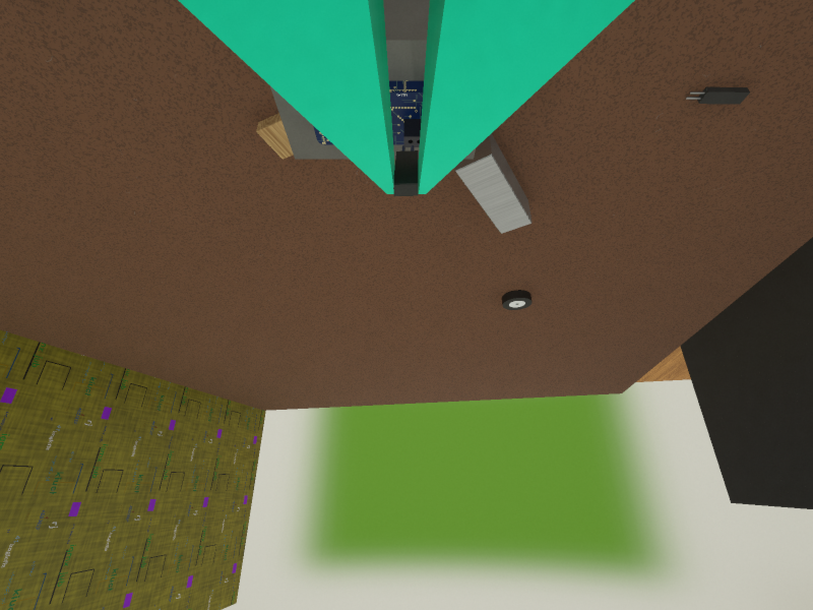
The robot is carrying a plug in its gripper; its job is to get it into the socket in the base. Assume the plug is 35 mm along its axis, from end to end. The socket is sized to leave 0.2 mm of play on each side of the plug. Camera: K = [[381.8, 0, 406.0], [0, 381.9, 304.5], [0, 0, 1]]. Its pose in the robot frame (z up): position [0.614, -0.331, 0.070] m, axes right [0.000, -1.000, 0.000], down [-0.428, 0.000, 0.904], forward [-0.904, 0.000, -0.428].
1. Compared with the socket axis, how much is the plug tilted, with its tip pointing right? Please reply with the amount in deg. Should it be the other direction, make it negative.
1.0
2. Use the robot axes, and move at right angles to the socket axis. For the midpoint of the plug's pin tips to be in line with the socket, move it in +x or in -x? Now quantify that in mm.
3.0 mm -x
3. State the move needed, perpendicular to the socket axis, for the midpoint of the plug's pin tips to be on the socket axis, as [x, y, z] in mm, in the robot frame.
[-3.0, -2.8, 0.0]
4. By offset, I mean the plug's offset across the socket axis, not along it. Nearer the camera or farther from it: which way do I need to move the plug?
Farther from it.
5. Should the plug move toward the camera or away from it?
away
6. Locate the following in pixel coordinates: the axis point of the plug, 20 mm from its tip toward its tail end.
(406, 169)
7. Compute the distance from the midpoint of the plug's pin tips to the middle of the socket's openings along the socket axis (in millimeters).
6.1
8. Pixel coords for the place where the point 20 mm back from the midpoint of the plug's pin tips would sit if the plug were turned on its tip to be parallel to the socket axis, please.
(408, 186)
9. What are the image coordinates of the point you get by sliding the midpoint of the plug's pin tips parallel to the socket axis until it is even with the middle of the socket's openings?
(408, 136)
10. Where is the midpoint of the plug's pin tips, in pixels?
(408, 147)
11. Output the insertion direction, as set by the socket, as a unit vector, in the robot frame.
[0.00, 0.00, -1.00]
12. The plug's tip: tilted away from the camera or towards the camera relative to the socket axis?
Away
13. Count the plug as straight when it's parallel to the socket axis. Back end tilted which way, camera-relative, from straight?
Toward the camera.
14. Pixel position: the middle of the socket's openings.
(414, 142)
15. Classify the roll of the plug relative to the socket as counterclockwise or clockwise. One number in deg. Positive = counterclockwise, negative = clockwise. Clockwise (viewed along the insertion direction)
2.7
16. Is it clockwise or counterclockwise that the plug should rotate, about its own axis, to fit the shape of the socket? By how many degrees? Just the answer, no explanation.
2.7° clockwise
